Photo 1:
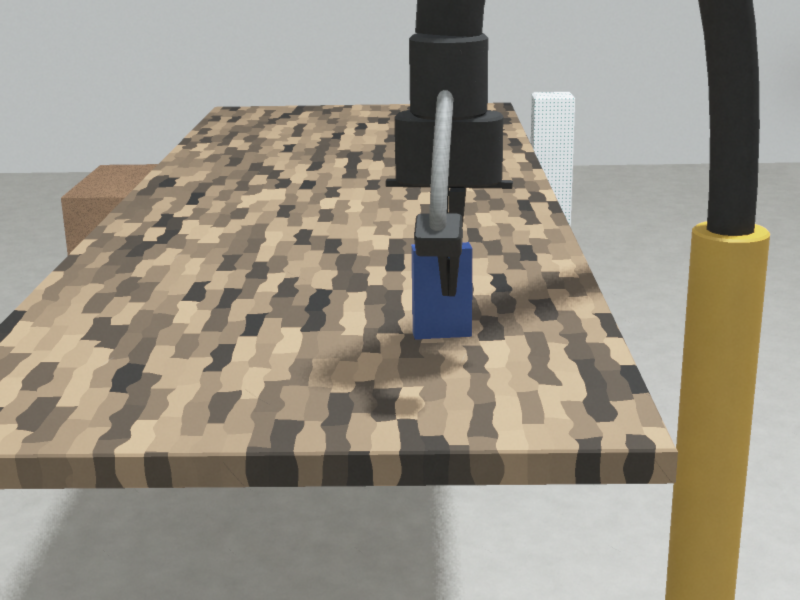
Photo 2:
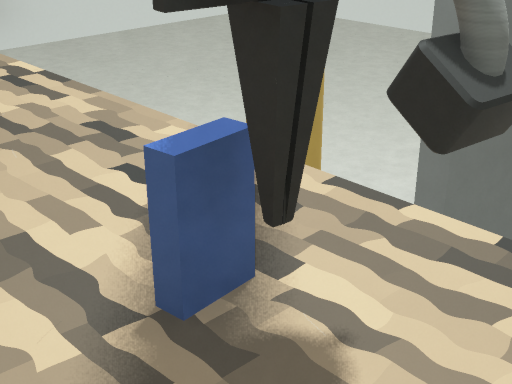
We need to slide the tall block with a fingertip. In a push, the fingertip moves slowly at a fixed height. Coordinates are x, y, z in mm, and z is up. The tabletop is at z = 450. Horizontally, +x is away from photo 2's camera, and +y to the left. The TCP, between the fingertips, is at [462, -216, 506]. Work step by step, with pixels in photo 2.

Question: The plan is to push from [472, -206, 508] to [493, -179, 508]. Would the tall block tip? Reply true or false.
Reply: Center of mass: [204, 216]
Path: [257, 210] to [202, 192]
The push is 58 mm up, and the edge of the base is 11 mm past the center of mass.
Tipping takes table friction over about 0.2, and most tables have more.
Answer: true
